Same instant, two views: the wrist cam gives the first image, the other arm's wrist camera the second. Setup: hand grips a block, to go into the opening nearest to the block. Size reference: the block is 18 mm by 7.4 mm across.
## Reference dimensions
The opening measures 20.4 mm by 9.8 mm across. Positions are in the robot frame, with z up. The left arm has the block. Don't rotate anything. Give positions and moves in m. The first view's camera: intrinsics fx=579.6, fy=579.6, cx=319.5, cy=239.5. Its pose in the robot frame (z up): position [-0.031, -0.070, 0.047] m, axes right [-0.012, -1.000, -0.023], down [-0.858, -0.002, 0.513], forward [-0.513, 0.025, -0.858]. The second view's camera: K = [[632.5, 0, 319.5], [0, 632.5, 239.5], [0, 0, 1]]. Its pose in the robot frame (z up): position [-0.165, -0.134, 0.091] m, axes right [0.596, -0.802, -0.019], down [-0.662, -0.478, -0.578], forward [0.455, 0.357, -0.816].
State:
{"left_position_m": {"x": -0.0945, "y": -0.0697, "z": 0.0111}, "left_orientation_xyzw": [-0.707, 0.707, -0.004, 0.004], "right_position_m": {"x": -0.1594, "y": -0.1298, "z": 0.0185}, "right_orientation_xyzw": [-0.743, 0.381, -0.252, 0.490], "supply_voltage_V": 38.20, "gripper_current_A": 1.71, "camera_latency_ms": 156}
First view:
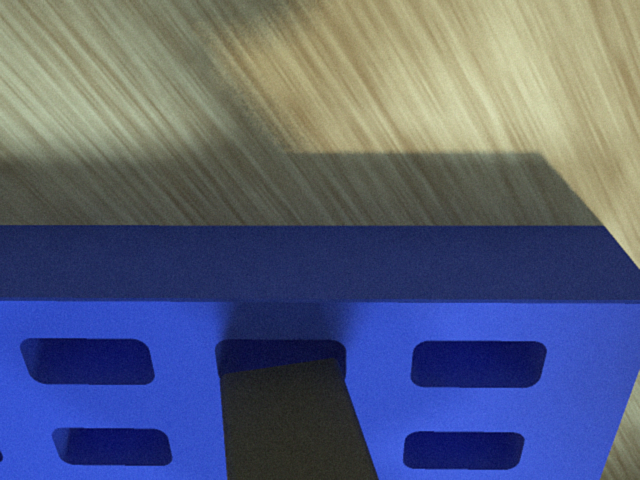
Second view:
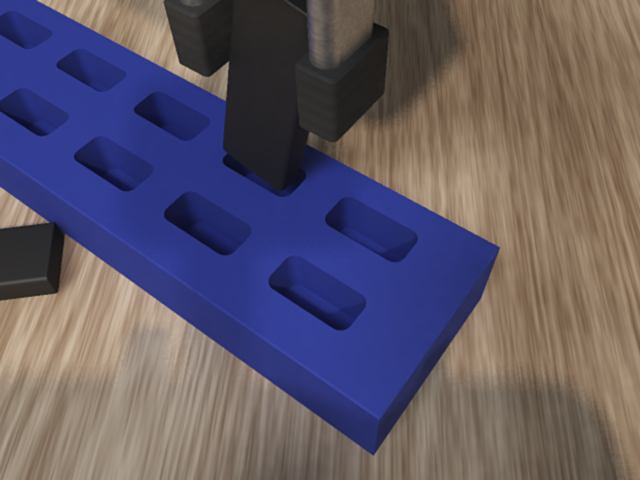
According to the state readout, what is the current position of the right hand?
{"x": -0.1594, "y": -0.1298, "z": 0.0185}
